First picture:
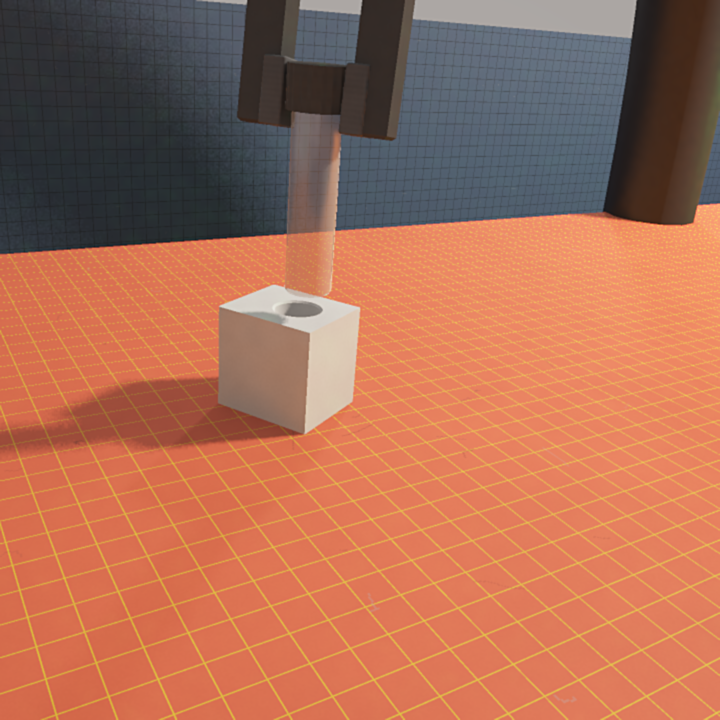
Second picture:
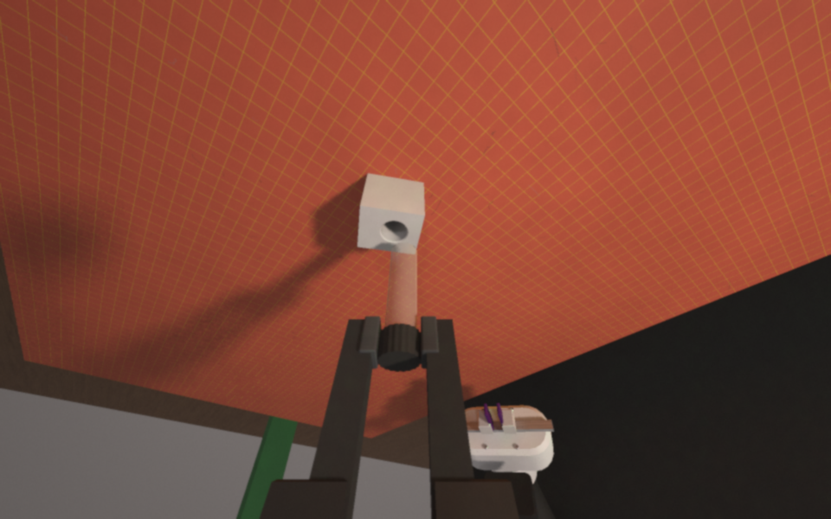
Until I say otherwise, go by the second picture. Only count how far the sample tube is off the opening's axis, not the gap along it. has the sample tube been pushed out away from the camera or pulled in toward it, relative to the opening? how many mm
pushed out away from the camera, 7 mm
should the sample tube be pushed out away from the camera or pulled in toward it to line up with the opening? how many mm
pulled in toward the camera, 7 mm
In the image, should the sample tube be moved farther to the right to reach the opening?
No
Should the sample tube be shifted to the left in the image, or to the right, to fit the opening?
It should be shifted to the left.
